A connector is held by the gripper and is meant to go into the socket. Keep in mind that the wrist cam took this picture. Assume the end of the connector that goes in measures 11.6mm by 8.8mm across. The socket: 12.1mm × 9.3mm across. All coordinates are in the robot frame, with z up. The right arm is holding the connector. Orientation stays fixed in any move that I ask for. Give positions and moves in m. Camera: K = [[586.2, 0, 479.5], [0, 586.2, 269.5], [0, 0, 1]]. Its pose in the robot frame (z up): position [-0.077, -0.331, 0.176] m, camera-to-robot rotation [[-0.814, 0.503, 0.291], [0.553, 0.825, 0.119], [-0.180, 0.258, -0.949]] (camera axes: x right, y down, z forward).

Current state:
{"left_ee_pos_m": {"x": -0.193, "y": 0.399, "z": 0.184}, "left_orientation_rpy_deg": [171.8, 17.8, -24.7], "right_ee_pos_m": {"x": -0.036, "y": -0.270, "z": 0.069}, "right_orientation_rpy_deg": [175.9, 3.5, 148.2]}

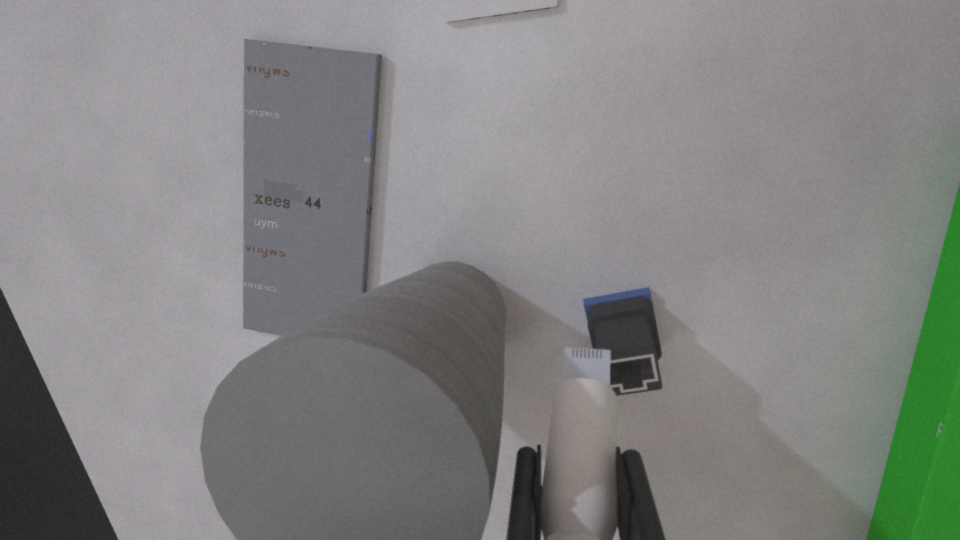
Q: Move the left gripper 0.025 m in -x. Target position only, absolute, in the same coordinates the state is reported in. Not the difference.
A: {"x": -0.218, "y": 0.399, "z": 0.184}
